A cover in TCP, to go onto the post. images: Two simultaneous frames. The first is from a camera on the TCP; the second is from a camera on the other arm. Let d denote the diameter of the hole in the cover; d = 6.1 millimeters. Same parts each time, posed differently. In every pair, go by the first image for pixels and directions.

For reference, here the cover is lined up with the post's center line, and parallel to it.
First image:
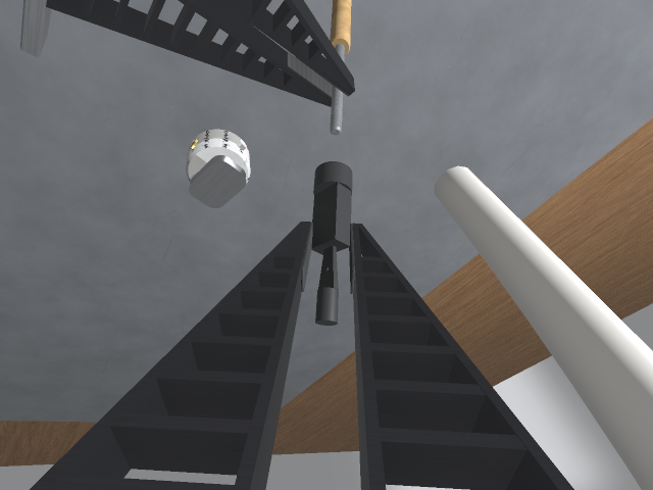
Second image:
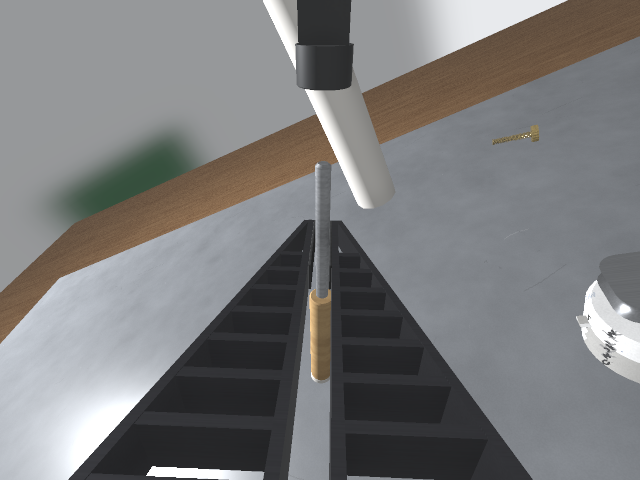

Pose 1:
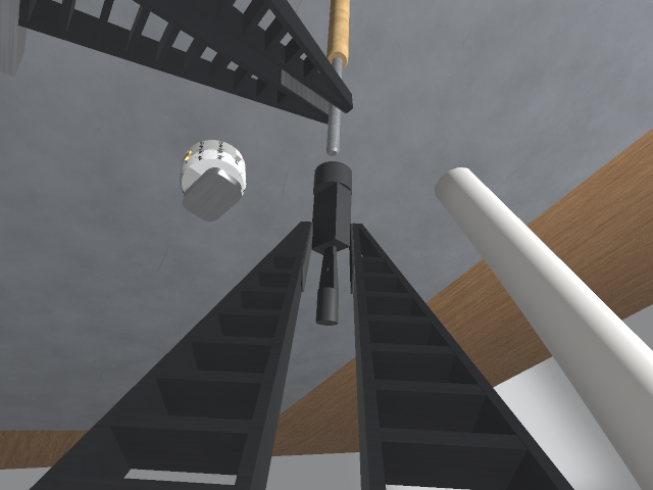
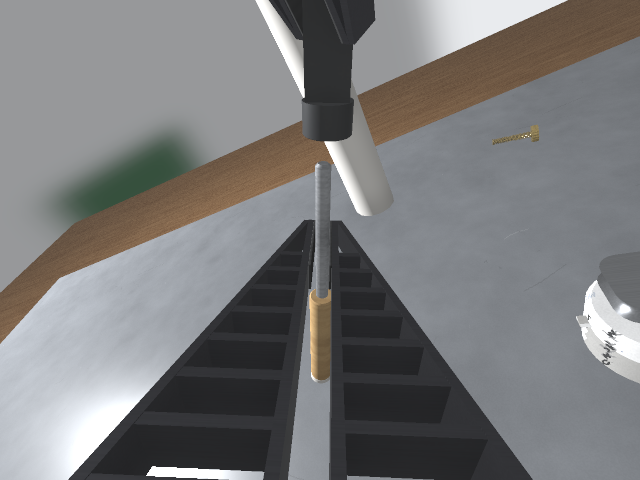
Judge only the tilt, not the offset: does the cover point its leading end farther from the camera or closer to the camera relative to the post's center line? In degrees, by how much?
0.0 degrees
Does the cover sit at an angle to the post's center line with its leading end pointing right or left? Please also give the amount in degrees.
0.1 degrees left
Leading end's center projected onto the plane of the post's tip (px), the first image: [334, 156]
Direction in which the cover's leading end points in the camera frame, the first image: [0.04, -0.89, 0.45]
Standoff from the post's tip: 0.0093 m
